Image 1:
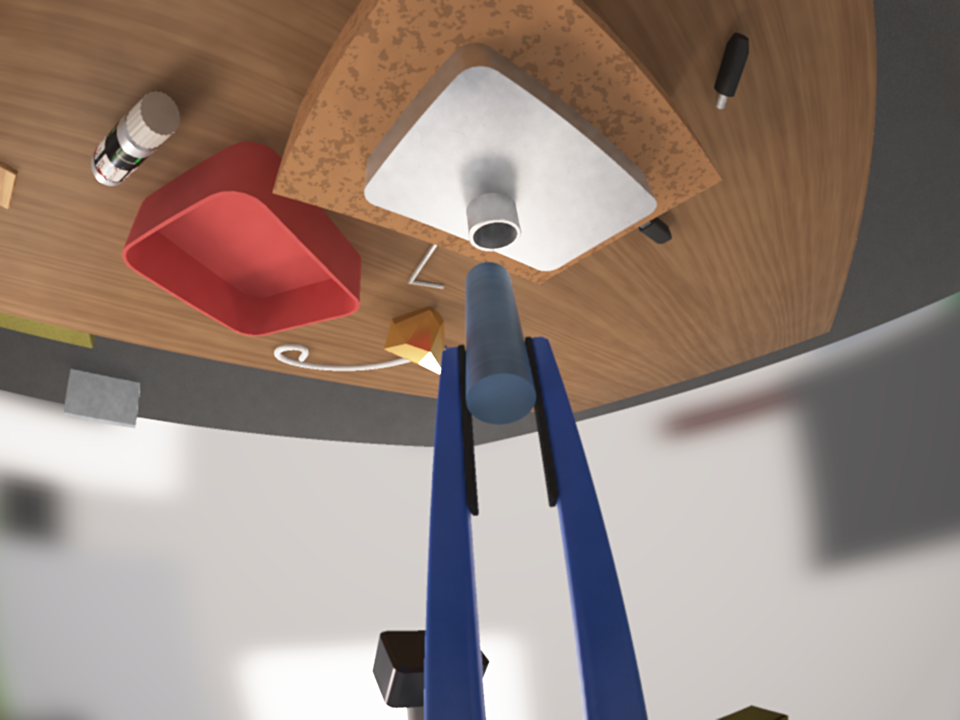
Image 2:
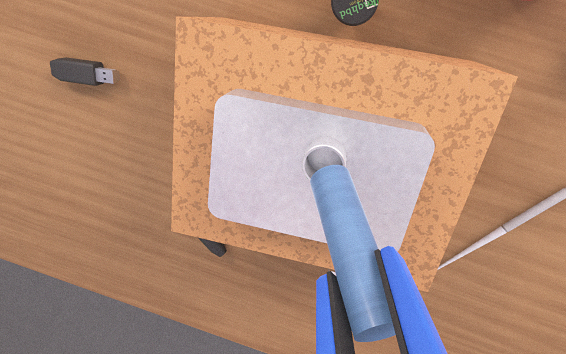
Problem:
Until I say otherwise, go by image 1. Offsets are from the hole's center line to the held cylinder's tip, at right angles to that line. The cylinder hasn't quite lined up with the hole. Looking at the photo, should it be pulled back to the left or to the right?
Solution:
It should be pulled back to the right.

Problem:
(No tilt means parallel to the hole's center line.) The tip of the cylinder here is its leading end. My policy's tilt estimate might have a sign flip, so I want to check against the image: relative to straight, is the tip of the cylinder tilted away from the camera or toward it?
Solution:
The tip is tilted away from the camera.

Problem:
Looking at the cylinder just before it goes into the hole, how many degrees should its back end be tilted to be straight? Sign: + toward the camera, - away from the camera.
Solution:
-33°
